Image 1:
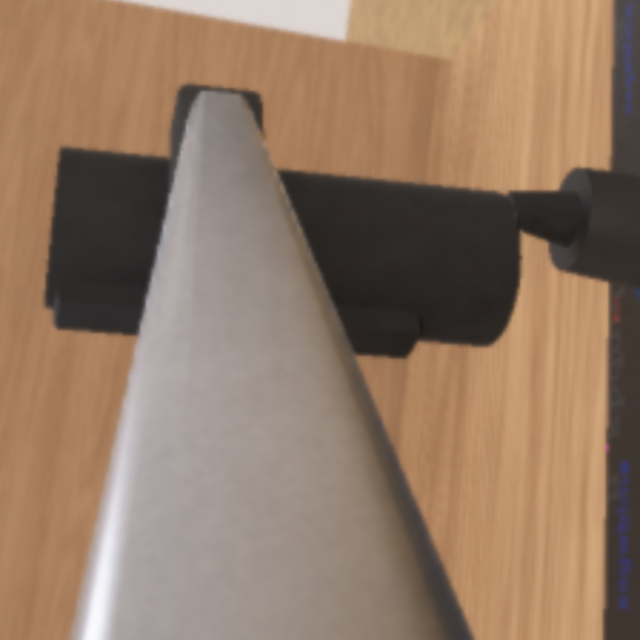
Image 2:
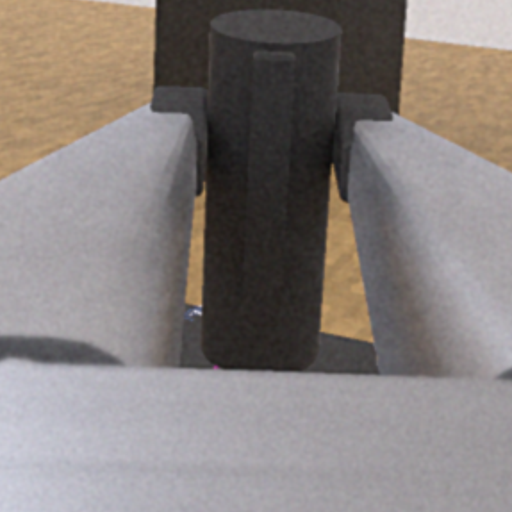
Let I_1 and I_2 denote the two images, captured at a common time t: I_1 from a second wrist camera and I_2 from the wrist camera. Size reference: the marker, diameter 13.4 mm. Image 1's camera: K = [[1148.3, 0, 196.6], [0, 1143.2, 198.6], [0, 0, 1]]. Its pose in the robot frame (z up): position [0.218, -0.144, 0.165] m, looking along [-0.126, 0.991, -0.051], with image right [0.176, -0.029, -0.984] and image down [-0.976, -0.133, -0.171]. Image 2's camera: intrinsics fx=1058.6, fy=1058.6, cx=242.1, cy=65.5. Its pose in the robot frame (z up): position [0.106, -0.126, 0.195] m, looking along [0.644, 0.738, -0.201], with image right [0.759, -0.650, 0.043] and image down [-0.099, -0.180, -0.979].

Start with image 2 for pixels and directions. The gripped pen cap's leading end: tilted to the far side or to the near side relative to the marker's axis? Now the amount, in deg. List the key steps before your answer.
If it were straight, the gripped pen cap would be seen about 64° from end-on
It's seen about 58° from end-on
Its rear end leans 64 - 58 = 6° to the near side, so its leading end points to the far side
=> 6 degrees to the far side

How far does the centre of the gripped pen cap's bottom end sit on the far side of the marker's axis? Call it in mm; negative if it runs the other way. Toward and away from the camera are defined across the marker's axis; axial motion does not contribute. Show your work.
Image 2: leading end at [259, 346], marker at [259, 333]
Image 1: leading end at [491, 269], marker at [507, 208]
Let g be the gap along the axis, d the offset away from image 2's camera, and s the offset to the right in image 2
s ≈ 0.1 mm
In image 2 it looks -1.7 mm out along the axis: 0.9 g + 0.43 d = -1.7
In image 1 it looks 6.8 mm across the axis (down is positive): -0.74 d - 0.67 s = 6.8
Solving: g = 2.5 mm, d = -9.3 mm
=> -9.3
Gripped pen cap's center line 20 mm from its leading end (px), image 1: [309, 251]
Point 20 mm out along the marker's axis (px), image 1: [333, 177]
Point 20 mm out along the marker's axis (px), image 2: [265, 207]
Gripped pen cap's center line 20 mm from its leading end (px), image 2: [266, 217]
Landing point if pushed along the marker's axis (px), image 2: [258, 363]
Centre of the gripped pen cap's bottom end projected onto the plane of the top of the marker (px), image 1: [514, 273]

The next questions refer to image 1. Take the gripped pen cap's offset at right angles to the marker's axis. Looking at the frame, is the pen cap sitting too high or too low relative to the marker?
Too low

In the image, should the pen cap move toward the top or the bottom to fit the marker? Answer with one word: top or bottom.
top
